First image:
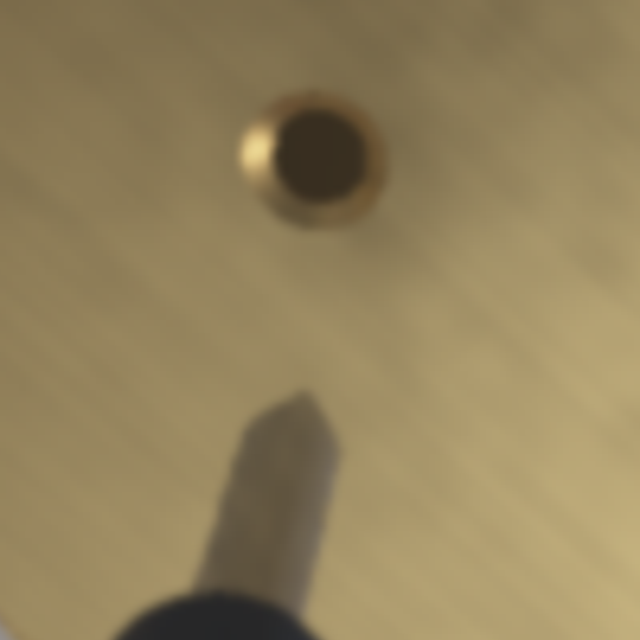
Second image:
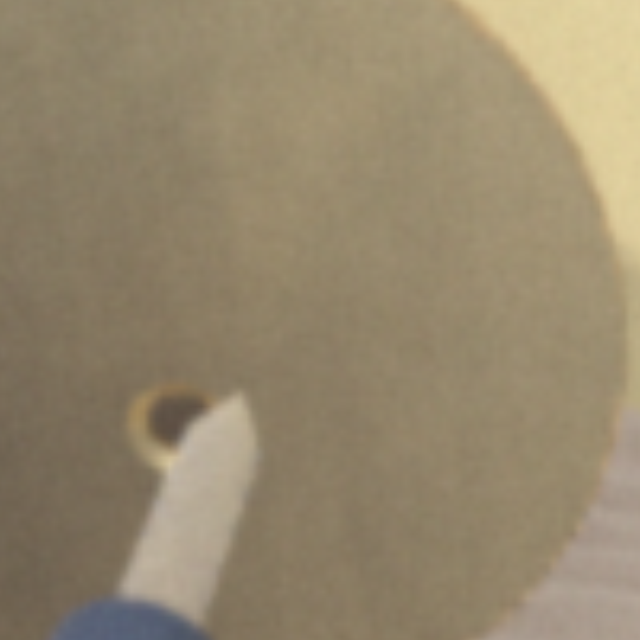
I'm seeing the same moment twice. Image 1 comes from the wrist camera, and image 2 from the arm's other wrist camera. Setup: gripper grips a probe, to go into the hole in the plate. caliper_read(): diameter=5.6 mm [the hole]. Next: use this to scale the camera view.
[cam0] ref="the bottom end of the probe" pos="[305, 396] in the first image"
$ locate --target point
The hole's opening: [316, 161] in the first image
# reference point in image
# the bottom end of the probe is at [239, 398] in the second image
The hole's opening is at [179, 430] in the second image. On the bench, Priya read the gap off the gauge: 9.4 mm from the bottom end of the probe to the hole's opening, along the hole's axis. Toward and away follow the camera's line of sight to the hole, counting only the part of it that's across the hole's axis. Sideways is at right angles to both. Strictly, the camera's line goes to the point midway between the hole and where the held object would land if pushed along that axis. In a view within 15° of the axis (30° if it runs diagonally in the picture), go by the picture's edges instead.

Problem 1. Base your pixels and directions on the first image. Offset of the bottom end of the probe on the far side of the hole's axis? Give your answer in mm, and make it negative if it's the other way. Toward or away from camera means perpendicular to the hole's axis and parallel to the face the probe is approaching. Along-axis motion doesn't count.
+9.1
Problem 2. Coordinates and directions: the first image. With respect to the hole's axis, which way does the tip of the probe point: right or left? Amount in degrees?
left, 3 degrees
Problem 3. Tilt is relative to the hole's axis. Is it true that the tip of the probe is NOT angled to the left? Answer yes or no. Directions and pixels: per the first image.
no
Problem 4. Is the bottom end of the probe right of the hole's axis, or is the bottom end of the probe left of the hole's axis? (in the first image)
right
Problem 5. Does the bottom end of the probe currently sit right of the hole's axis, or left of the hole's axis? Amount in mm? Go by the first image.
right, 5.4 mm
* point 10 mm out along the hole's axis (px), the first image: [287, 211]
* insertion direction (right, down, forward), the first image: [0.01, -0.34, 0.94]
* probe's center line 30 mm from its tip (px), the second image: [153, 628]
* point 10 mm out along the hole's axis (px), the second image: [156, 499]
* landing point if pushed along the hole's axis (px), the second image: [257, 337]
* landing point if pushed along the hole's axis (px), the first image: [331, 339]
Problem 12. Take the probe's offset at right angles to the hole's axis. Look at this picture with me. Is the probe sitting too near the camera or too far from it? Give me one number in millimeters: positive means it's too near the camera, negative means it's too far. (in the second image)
+10.0 mm
